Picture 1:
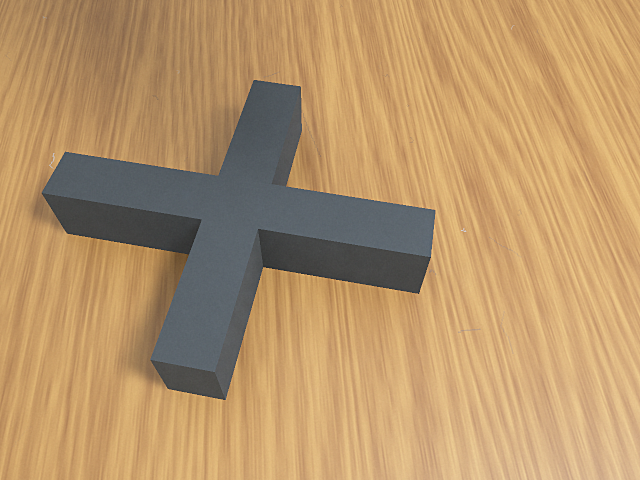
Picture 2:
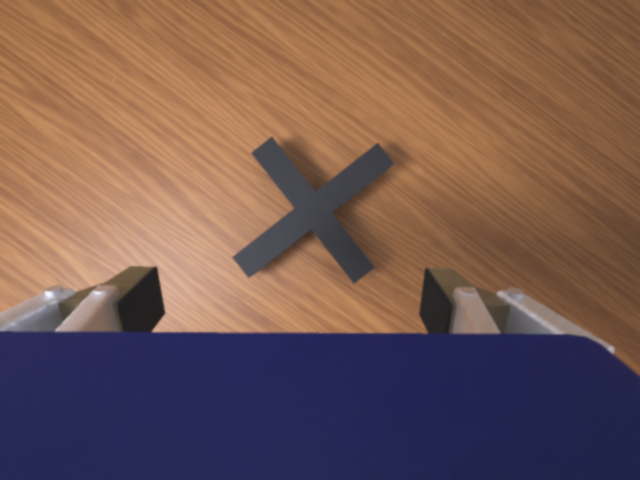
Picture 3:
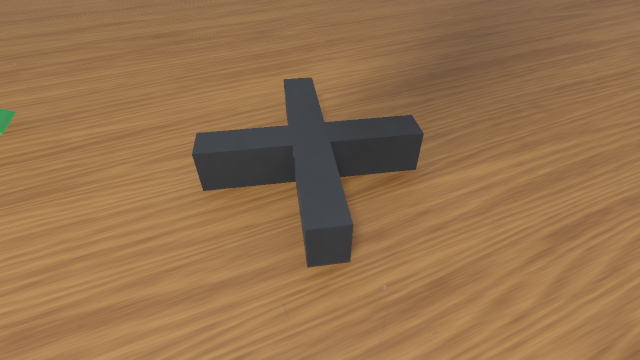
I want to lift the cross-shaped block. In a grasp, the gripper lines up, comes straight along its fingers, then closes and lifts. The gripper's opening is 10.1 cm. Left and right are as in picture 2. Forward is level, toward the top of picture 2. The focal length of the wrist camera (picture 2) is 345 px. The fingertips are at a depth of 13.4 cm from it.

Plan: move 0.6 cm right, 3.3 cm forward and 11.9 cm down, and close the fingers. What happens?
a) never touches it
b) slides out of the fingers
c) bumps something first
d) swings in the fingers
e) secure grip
e

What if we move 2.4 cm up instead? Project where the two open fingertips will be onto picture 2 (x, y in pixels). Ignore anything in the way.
(127, 302) and (444, 304)

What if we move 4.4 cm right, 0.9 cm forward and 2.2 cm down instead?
(280, 263) and (504, 264)

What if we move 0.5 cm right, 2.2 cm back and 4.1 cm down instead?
(208, 320) and (406, 321)

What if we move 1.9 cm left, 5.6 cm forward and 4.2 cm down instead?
(160, 167) and (359, 169)
